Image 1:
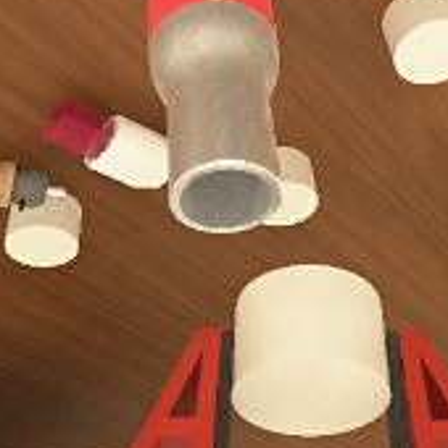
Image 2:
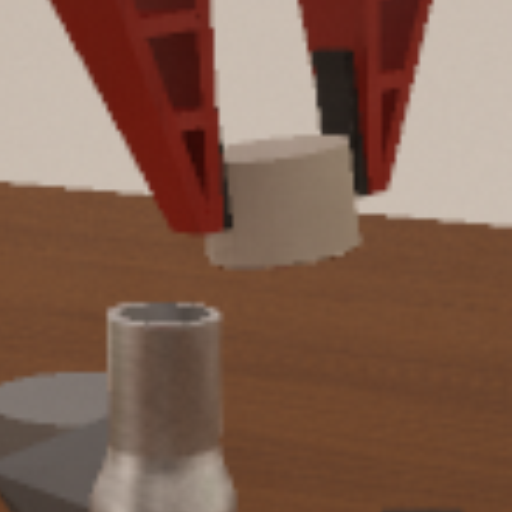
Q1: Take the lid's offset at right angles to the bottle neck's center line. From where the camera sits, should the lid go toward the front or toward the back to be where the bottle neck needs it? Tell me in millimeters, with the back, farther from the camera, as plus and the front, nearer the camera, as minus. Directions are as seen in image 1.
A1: -15 mm
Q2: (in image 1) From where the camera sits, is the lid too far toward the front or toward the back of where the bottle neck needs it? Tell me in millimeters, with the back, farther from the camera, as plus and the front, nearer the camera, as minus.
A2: +15 mm
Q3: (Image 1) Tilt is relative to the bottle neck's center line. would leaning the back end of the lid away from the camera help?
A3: yes
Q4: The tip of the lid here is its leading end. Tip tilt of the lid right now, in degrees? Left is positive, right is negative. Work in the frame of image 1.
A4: -7°
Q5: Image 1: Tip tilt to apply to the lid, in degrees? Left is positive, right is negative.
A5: +7°
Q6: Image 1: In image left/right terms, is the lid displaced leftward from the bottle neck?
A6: No
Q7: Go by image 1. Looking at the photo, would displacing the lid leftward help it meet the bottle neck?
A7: Yes
